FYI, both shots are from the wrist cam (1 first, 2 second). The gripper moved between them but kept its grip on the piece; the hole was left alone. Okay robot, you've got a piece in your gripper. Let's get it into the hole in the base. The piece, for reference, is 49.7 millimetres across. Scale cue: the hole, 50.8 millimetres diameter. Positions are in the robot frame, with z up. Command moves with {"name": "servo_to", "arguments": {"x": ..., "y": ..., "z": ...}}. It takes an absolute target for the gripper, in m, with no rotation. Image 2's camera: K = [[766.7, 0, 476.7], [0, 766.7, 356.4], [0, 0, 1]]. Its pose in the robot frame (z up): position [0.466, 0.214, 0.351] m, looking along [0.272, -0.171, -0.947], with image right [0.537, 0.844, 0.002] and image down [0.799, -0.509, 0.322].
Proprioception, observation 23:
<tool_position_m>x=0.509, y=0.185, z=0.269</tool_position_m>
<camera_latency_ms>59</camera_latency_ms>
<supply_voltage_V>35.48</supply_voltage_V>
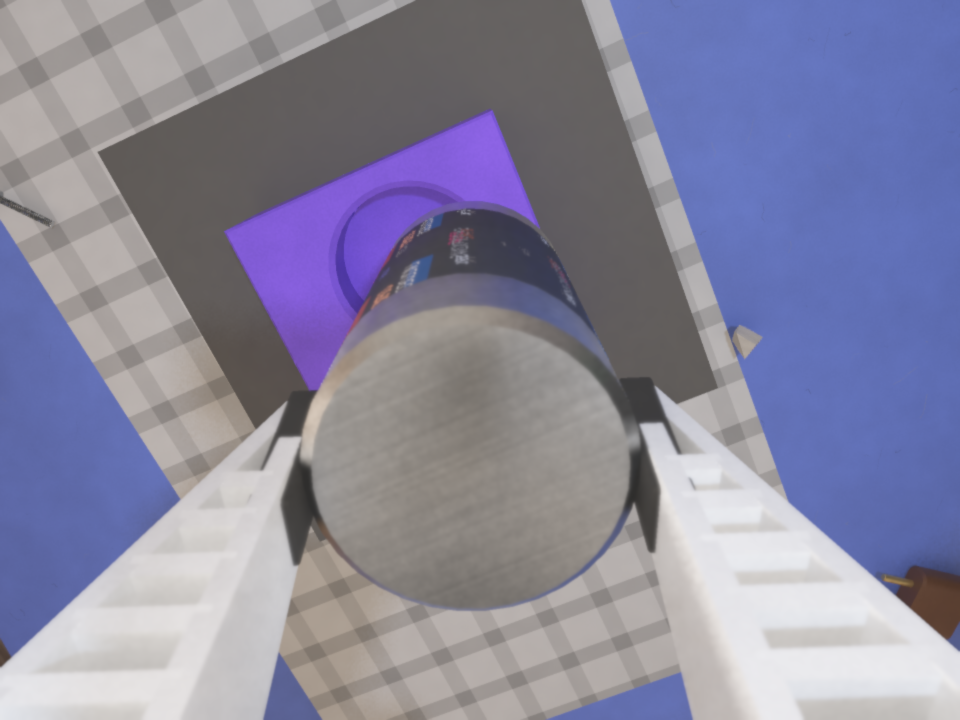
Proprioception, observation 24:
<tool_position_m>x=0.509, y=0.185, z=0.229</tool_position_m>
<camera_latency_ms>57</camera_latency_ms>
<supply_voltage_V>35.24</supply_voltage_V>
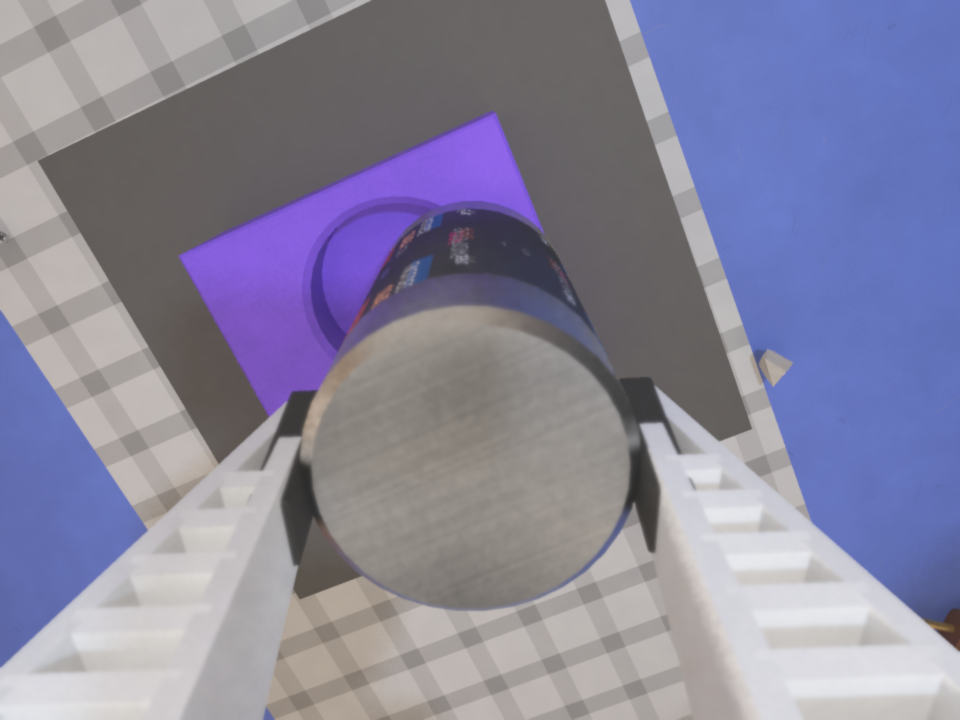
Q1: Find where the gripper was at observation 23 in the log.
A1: x=0.509, y=0.185, z=0.269
